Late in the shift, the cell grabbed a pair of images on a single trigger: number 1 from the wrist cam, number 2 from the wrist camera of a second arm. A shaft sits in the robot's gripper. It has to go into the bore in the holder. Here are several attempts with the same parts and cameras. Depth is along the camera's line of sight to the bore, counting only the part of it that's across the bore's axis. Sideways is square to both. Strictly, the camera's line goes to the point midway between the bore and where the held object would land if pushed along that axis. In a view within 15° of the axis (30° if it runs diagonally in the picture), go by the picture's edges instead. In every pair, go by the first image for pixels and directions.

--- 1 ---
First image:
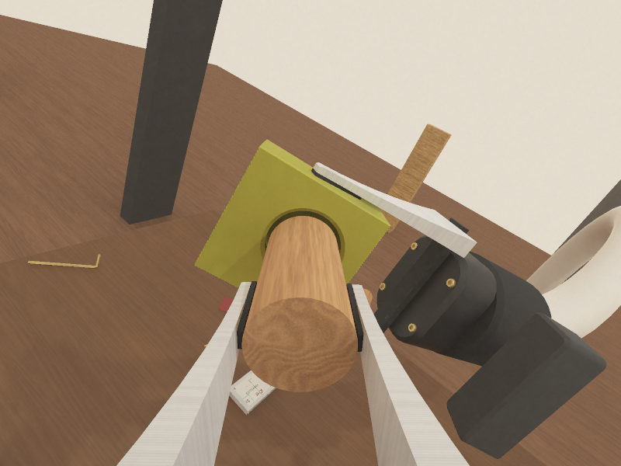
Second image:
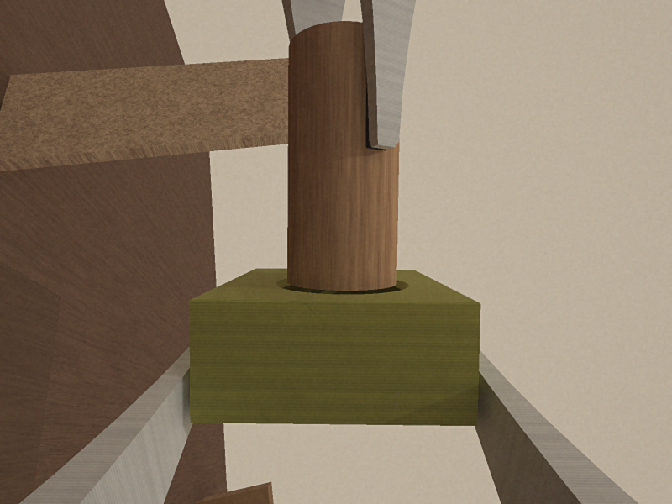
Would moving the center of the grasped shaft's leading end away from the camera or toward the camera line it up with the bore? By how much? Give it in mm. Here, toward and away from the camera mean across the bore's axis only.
0.0 mm
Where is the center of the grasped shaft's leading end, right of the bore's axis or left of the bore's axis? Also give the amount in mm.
0.0 mm
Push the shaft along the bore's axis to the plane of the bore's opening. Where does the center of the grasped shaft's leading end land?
(302, 248)
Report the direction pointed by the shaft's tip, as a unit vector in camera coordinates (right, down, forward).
[-0.01, -0.35, 0.94]
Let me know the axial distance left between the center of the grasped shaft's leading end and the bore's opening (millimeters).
0.4

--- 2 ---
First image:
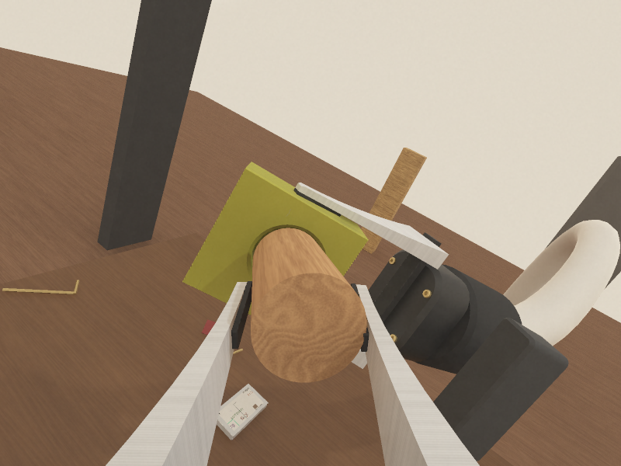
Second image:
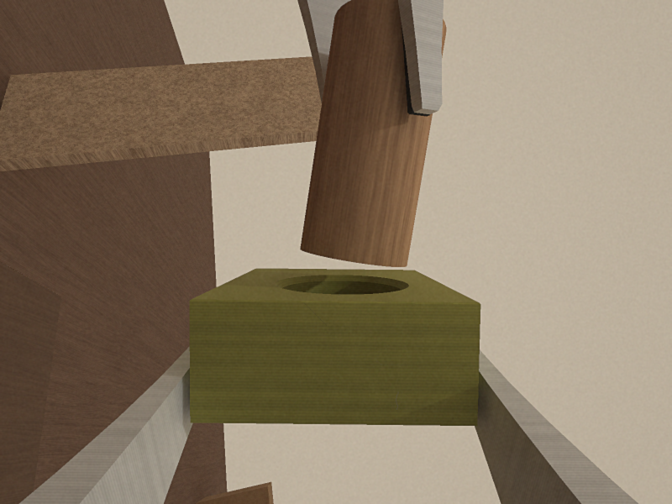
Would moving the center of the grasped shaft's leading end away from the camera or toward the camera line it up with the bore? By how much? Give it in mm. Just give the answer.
3.5 mm away
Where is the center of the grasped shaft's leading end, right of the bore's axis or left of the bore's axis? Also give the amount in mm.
0.3 mm right
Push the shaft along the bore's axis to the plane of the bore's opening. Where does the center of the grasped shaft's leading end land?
(287, 256)
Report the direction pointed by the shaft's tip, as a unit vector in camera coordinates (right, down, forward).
[-0.16, -0.18, 0.97]
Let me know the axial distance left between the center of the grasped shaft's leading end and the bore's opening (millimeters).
7.4

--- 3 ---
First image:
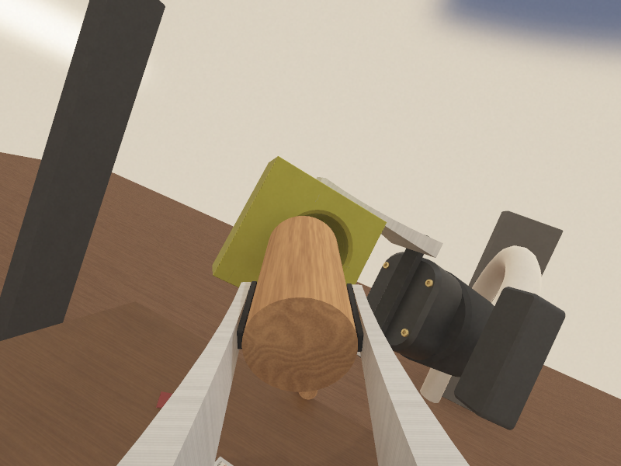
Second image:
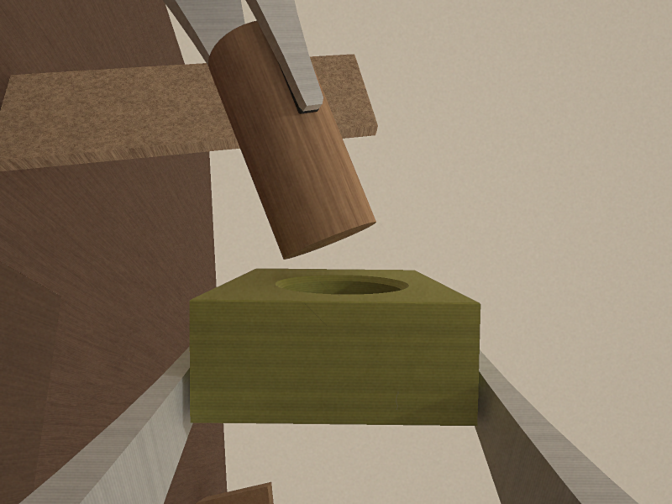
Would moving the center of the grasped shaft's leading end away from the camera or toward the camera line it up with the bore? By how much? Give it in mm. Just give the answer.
10.2 mm away
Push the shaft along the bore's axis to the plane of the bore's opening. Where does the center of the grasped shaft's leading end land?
(296, 245)
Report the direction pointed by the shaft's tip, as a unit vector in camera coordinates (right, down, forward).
[-0.01, -0.35, 0.94]
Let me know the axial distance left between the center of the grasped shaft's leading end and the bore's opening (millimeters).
11.6

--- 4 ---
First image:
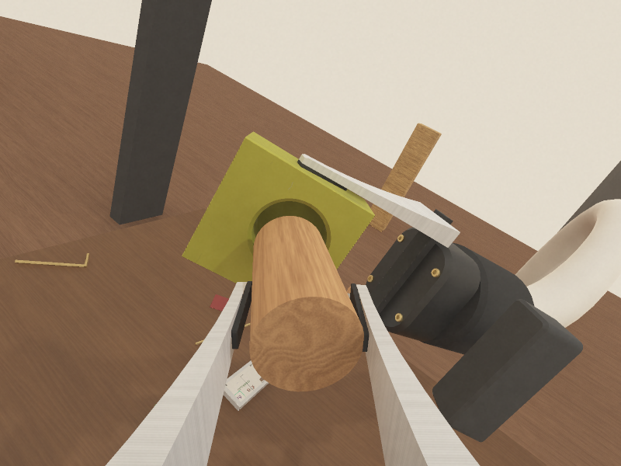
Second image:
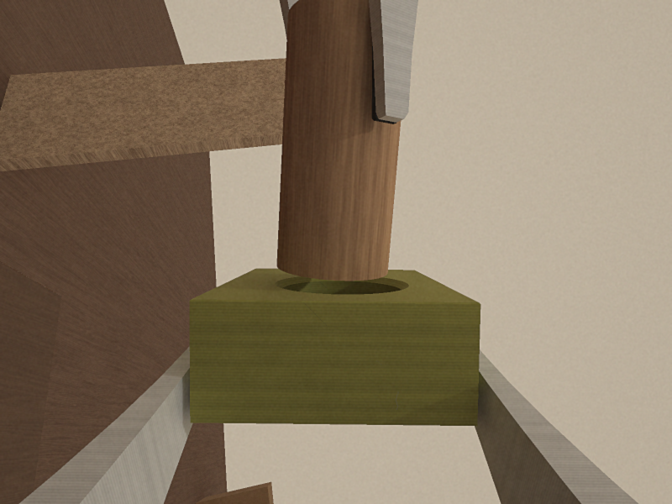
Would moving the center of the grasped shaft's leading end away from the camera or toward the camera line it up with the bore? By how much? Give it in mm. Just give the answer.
3.1 mm toward
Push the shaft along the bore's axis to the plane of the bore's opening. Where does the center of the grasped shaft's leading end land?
(289, 245)
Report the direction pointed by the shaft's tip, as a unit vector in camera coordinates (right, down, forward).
[-0.14, -0.35, 0.93]
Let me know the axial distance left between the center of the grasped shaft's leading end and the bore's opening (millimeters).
4.5

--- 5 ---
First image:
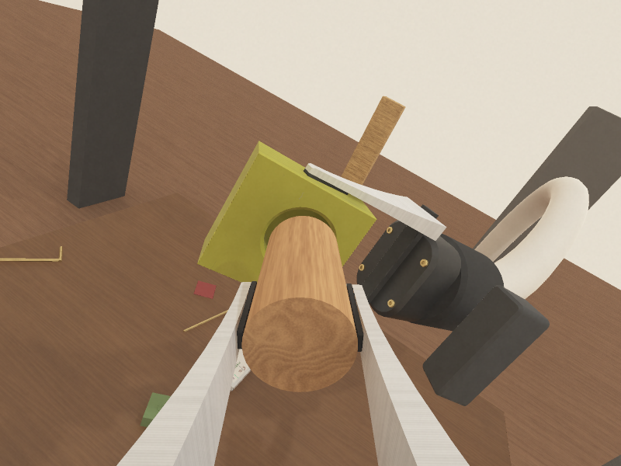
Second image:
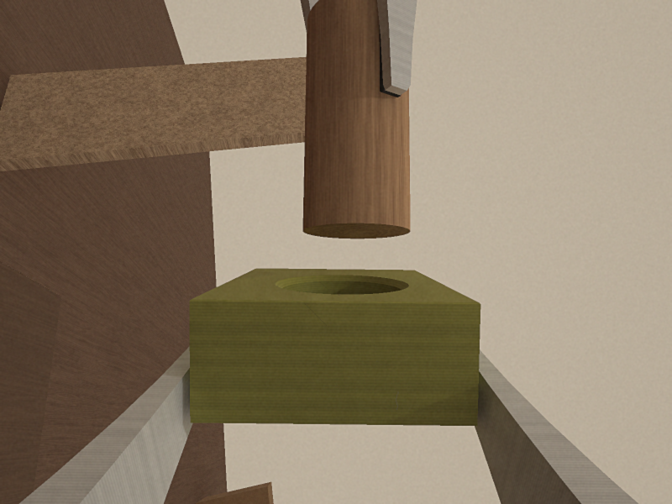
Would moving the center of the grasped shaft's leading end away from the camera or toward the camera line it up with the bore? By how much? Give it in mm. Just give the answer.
4.5 mm away
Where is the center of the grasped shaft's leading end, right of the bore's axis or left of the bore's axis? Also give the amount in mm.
1.0 mm right
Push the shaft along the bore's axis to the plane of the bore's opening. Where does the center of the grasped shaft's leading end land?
(299, 234)
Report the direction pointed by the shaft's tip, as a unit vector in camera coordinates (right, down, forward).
[-0.01, -0.35, 0.94]
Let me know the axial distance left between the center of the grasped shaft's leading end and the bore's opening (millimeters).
14.5
